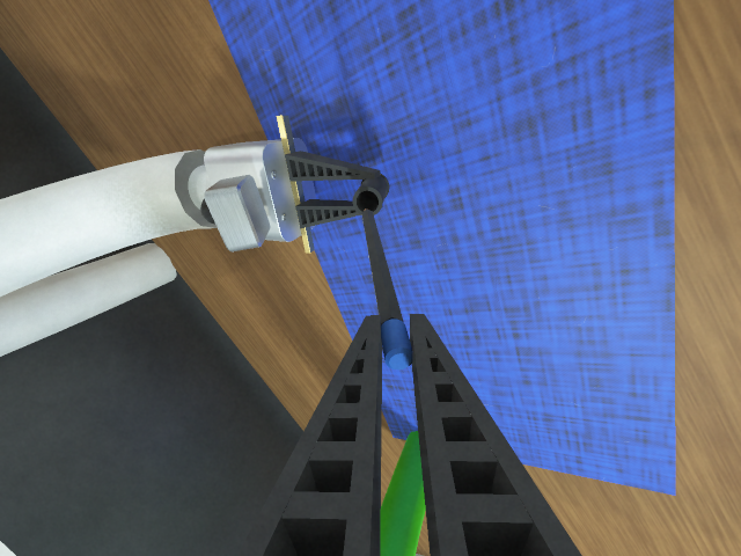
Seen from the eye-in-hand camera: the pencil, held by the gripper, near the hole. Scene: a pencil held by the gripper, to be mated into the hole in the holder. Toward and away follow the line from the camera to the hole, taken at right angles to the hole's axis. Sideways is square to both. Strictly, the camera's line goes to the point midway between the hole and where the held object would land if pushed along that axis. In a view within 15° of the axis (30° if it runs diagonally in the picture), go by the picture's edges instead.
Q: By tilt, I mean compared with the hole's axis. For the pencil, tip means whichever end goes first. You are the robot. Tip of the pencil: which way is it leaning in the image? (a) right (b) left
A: b
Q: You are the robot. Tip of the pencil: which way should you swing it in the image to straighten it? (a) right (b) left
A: a
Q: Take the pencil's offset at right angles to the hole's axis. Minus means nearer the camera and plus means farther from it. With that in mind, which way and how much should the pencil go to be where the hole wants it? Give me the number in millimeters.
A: -1.9 mm
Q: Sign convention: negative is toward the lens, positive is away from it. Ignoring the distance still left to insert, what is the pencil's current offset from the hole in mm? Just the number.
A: 1.9
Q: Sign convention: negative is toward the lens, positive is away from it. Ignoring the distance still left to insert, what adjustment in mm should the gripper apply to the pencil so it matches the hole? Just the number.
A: -1.9
